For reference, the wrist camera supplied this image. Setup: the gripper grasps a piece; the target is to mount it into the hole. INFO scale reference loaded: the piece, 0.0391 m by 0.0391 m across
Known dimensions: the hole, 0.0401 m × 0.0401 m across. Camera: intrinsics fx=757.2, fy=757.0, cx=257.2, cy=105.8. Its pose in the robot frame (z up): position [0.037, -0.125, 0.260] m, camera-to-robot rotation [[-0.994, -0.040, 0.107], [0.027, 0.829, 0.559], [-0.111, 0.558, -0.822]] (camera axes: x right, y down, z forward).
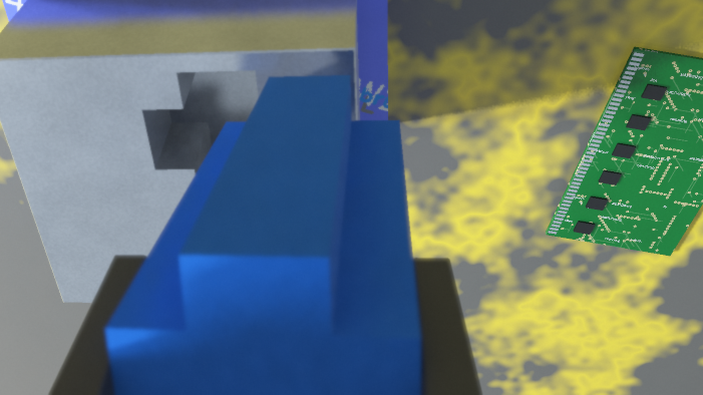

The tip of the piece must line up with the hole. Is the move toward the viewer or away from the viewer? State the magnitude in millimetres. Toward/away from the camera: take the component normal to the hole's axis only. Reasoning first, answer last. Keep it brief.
Tip at (312, 158), hole at (225, 139)
Gap along the axis ≈ 13.9 mm
Pushed straight in, it lands at (315, 123)
Its miss has a component of 30.7 px toward the viewer
Scale that way ≈ 3.24 px/mm
Offset = 30.7 / 3.24 = 9.5 mm
=> 9.5 mm away
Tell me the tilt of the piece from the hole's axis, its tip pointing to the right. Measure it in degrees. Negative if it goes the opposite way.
+4
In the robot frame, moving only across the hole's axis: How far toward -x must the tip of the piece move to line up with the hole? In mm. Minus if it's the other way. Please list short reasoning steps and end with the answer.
Move to the right ≈ -21.4 mm, along [-0.99, 0.15, 0.00]
Move away from the viewer ≈ 9.5 mm, along [0.15, 0.99, 0.00]
x: -21.4 × -0.99 + 9.5 × 0.15 = 22.6 mm
=> -22.6
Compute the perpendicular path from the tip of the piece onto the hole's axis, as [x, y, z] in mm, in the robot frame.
[22.5, 6.2, 0.0]
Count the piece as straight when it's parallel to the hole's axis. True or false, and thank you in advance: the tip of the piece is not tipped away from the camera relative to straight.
False
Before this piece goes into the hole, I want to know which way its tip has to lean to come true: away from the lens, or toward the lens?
Toward the lens
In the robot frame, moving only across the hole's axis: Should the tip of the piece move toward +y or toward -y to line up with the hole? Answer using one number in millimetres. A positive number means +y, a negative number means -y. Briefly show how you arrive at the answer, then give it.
Move to the right ≈ -21.4 mm, along [-0.99, 0.15, 0.00]
Move away from the viewer ≈ 9.5 mm, along [0.15, 0.99, 0.00]
y: -21.4 × 0.15 + 9.5 × 0.99 = 6.2 mm
=> +6.2
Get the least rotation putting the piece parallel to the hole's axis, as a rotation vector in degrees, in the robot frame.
[-17, -2, 0]
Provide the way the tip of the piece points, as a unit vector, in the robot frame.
[-0.03, 0.29, -0.96]
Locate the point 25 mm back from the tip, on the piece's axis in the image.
(303, 204)
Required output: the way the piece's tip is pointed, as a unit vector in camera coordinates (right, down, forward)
[0.15, -0.30, 0.94]
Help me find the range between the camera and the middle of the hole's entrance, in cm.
19.1 cm
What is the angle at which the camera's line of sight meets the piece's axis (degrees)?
22
